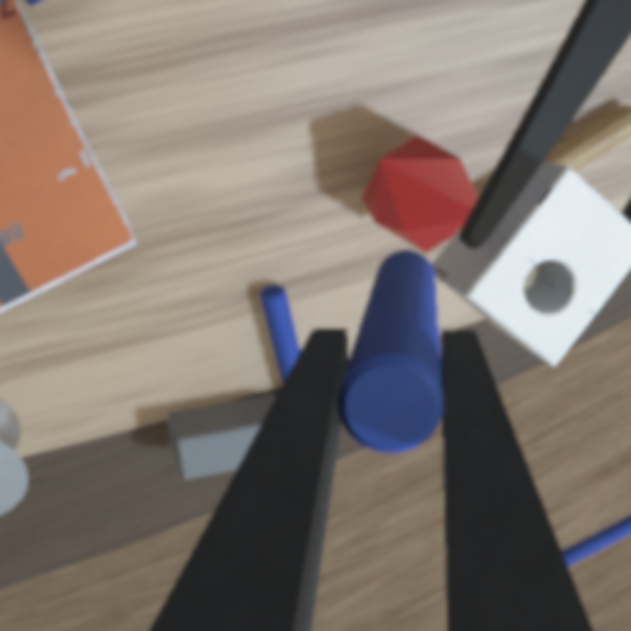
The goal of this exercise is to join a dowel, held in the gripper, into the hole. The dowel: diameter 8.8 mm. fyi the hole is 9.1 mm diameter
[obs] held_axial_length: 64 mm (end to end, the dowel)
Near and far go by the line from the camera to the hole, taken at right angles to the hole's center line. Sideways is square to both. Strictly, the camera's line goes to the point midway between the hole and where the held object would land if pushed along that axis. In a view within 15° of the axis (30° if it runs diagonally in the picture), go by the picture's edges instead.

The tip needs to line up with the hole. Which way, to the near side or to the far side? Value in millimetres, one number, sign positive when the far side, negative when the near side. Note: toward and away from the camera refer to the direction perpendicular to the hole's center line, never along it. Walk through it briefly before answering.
Tip at [405, 278], hole at [549, 287]
Gap along the axis ≈ 8.4 mm
Pushed straight in, it lands at [393, 268]
Its miss has a component of 143.6 px to the near side
Scale that way ≈ 5.79 px/mm
Offset = 143.6 / 5.79 = 24.8 mm
=> +24.8

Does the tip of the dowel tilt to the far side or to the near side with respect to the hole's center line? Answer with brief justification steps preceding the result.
Tip at [405, 278]
50 mm back along its center line: [395, 364]
If it were straight, that would be at [522, 365]
The difference has a component of 103.9 px to the near side
At about 9.46 px/mm, that's 103.9 / 9.46 = 11.0 mm
Its back end leans asin(11.0 / 50) = 13° that way, so its tip points to the far side
=> far side

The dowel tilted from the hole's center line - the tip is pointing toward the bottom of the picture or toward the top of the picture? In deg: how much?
7 degrees up
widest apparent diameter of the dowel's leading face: 49 px
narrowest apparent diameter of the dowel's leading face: 47 px
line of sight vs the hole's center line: 25 degrees
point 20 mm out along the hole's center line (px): [600, 311]
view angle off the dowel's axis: 10 degrees
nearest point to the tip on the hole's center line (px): [569, 296]
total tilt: 15 degrees
